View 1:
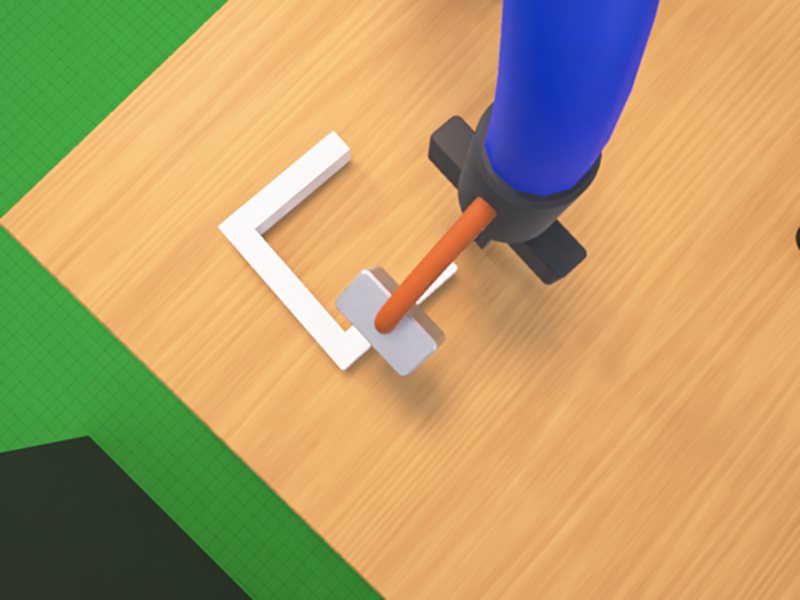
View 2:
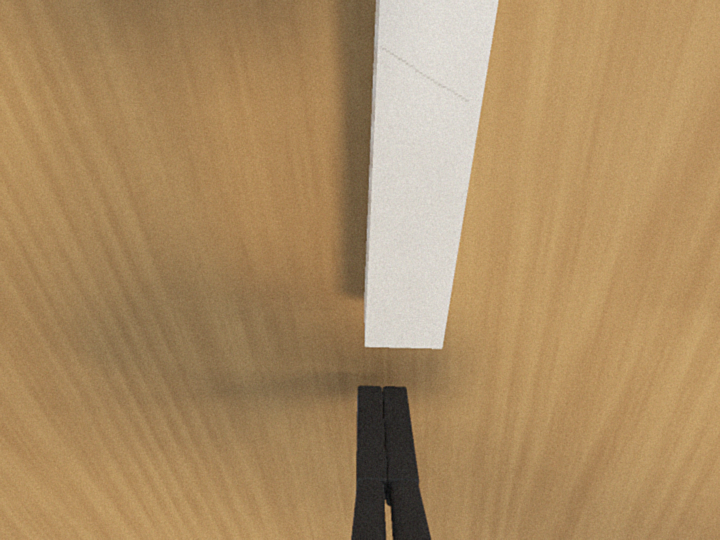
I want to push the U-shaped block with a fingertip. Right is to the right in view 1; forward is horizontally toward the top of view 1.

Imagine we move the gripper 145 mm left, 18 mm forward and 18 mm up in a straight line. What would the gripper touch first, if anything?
Nothing
